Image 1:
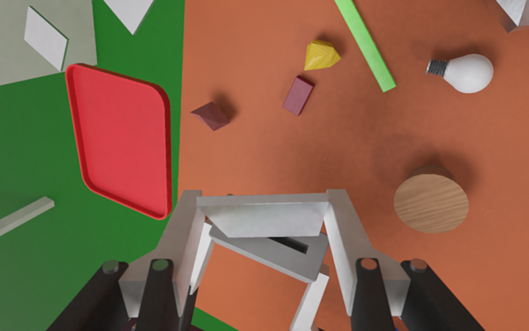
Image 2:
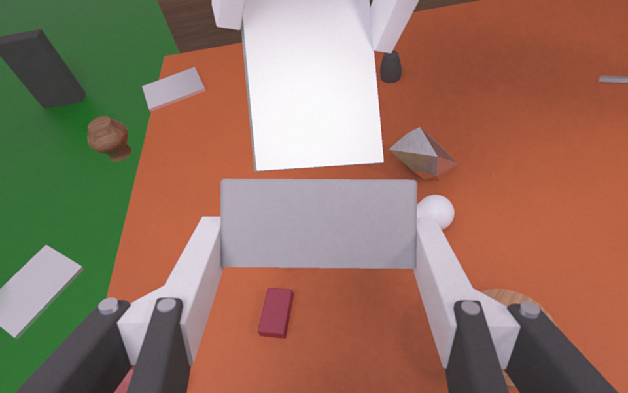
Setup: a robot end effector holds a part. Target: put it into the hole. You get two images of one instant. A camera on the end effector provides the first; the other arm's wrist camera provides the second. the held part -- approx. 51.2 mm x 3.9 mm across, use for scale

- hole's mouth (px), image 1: (265, 231)
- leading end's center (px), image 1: (272, 233)
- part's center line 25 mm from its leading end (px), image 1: (269, 223)
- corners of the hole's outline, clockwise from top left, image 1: (226, 210), (309, 245), (305, 254), (222, 218)
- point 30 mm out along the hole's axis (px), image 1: (265, 222)
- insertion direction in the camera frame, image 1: [0.00, 0.33, 0.94]
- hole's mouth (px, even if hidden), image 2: (309, 180)
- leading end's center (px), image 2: (322, 166)
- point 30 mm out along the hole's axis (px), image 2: (310, 99)
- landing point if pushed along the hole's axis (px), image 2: (322, 180)
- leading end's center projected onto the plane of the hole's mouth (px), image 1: (272, 234)

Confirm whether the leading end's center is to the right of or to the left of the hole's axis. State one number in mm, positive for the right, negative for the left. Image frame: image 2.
4.7

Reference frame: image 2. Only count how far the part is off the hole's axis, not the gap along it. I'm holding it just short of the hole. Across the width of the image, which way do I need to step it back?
To the left.

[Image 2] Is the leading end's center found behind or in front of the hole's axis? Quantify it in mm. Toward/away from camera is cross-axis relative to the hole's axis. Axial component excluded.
0.2 mm behind

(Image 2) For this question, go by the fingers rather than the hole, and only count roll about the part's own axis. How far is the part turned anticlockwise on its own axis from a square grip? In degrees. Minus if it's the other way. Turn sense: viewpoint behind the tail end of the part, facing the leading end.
0

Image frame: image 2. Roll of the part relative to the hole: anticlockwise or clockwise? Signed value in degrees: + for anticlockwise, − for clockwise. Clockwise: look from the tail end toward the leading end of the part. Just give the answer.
23

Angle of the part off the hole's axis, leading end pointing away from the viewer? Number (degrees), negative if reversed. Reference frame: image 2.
-1

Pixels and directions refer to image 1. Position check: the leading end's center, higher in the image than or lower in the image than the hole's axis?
lower

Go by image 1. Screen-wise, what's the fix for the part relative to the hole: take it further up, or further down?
Take it further up on the screen.
